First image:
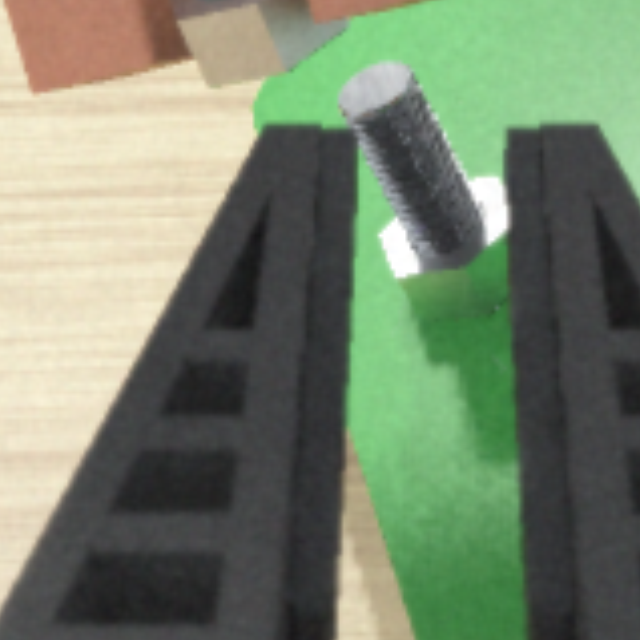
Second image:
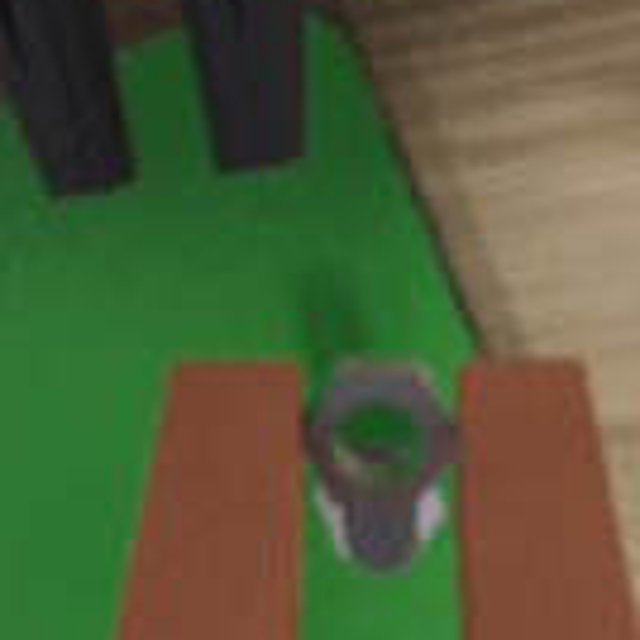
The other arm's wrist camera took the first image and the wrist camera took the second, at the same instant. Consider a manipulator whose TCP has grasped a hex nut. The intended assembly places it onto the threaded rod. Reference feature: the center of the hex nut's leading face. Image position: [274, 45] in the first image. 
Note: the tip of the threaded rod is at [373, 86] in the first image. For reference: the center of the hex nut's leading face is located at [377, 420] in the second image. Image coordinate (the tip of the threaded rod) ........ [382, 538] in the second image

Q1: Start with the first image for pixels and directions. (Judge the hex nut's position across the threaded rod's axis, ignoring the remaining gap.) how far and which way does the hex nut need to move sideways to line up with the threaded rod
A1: 5 mm right
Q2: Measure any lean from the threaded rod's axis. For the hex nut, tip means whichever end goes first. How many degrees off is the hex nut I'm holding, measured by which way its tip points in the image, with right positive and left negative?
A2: -4°
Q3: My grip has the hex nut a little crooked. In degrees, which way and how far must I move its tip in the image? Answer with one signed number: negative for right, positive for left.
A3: -4°
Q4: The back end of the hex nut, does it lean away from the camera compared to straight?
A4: Yes
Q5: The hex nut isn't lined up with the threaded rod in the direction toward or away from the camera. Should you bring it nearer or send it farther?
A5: Farther
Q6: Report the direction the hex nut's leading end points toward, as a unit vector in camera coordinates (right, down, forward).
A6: [0.36, 0.82, 0.44]
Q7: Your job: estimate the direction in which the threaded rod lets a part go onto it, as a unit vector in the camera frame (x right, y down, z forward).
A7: [0.39, 0.73, 0.56]
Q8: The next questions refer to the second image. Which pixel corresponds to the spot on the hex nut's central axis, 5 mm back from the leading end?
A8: [377, 442]
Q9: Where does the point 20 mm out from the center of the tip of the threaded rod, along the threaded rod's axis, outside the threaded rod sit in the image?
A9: [384, 600]
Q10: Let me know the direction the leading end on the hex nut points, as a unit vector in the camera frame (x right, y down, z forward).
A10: [0.00, -0.25, 0.97]
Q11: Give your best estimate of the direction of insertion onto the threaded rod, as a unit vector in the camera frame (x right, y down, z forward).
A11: [-0.01, -0.09, 1.00]
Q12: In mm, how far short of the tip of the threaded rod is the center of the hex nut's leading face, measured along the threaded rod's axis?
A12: 13 mm
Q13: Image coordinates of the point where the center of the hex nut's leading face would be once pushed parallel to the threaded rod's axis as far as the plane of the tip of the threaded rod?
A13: [376, 396]
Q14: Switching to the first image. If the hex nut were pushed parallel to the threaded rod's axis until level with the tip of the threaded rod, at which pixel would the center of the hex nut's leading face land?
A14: [353, 190]
